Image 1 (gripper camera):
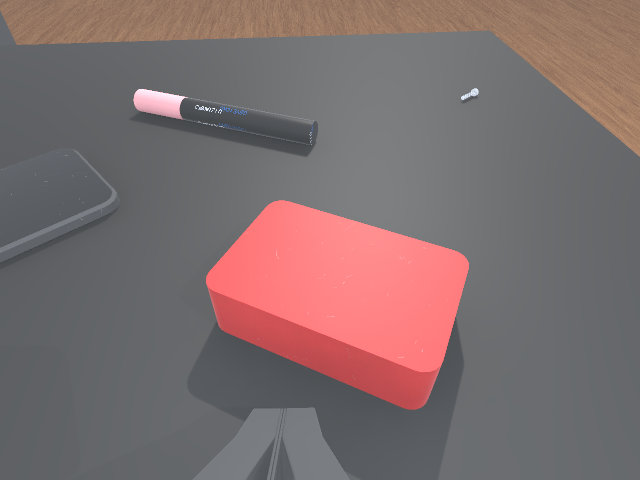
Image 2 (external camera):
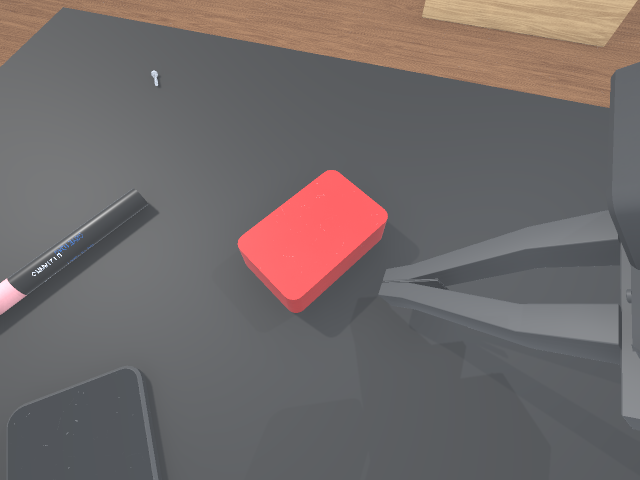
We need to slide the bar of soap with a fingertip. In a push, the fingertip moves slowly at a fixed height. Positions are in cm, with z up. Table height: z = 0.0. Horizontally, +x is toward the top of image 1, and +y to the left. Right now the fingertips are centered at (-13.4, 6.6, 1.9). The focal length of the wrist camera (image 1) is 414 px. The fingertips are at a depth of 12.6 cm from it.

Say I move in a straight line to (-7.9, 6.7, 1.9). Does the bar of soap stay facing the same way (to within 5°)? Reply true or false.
false

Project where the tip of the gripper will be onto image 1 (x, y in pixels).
(291, 291)

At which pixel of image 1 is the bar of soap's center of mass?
(338, 291)

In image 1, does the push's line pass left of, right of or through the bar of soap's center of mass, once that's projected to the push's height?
Left of it
